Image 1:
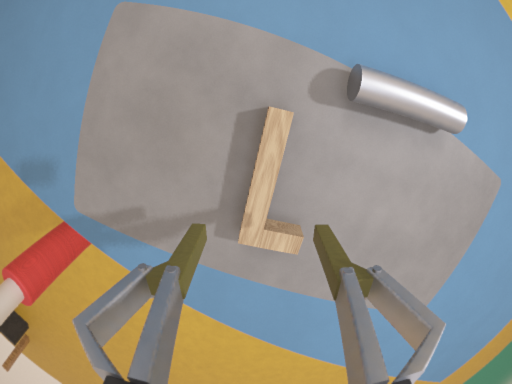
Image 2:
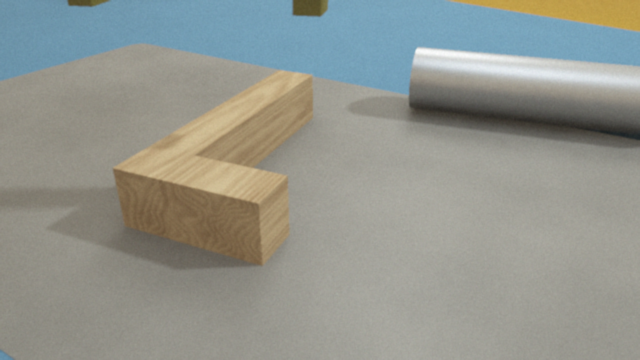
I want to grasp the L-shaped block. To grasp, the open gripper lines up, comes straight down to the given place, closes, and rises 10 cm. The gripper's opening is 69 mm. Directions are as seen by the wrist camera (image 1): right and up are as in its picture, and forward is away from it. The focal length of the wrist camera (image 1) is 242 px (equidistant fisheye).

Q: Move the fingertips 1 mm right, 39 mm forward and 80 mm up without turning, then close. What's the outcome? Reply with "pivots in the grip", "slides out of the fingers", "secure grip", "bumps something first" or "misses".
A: secure grip

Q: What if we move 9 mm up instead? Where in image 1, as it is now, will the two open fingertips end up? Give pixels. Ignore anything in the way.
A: (206, 218) and (314, 219)

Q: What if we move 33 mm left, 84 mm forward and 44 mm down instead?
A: (192, 259) and (259, 262)

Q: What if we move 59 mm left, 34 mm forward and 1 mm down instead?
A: (146, 224) and (227, 227)

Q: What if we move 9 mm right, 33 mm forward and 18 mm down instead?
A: (226, 248) and (314, 248)

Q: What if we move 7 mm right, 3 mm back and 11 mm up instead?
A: (216, 216) and (325, 216)

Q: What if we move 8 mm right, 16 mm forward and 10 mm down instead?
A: (221, 243) and (318, 243)

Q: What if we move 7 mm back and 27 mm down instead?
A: (205, 275) and (314, 276)

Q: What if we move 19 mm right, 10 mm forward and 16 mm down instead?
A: (237, 253) and (335, 252)
